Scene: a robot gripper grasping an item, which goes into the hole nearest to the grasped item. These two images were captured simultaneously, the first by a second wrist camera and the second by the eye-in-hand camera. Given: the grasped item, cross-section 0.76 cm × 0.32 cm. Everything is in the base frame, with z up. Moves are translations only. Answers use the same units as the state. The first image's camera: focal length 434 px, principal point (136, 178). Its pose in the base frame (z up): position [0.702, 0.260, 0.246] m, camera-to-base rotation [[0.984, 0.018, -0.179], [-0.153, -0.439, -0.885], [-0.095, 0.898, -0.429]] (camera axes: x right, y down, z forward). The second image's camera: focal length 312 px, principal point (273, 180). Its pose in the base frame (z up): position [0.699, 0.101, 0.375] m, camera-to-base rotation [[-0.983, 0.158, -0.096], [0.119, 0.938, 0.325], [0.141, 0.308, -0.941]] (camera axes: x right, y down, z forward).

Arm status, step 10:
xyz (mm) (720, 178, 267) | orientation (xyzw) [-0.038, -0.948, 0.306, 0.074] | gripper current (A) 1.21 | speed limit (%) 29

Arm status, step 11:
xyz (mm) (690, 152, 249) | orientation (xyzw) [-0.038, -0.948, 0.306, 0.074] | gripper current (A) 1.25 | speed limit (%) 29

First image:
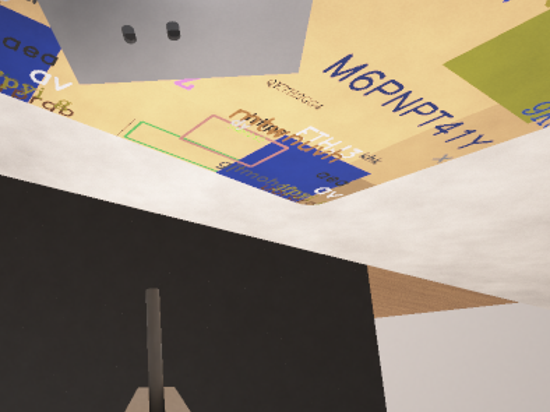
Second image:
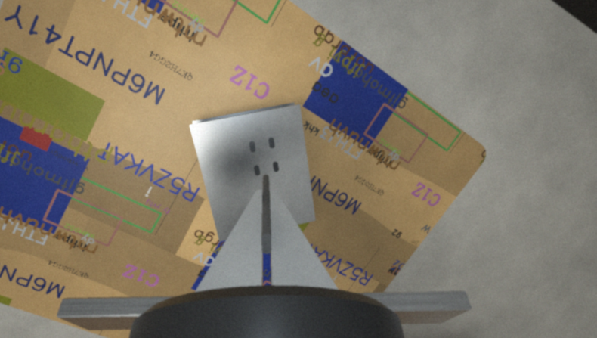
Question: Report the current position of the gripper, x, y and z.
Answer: (690, 152, 249)
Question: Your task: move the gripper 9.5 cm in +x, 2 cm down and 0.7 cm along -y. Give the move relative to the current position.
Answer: (95, -7, -20)
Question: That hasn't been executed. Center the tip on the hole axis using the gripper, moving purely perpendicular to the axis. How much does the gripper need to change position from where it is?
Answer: (0, 0, 0)
